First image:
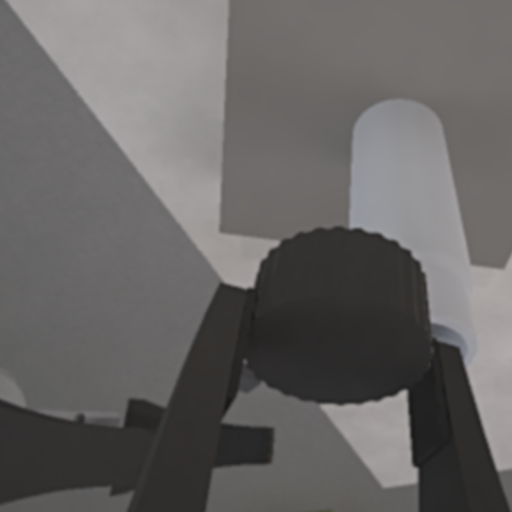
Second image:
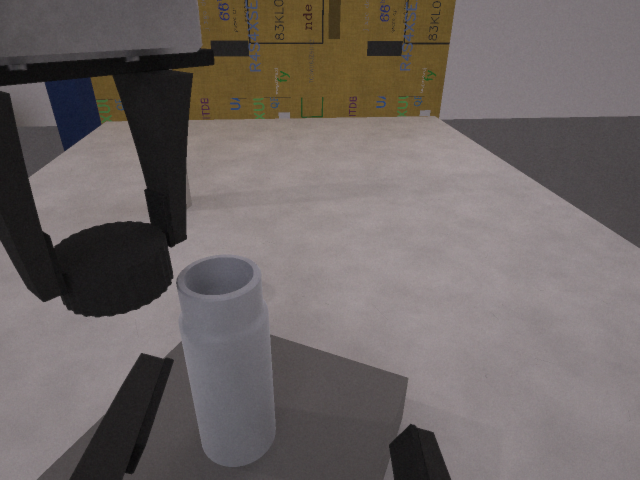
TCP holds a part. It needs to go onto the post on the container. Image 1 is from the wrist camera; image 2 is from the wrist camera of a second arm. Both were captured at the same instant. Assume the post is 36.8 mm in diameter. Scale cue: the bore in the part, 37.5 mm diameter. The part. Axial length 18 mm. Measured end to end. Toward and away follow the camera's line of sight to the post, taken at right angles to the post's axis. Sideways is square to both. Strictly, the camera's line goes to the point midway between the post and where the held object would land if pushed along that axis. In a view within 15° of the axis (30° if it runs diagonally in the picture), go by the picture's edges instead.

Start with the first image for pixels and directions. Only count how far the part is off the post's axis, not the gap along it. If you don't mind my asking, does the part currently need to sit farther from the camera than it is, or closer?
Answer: farther
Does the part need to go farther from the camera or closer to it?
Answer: Farther from the camera, by 35 mm.
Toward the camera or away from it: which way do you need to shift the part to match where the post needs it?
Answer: Away
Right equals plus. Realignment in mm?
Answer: 19 mm
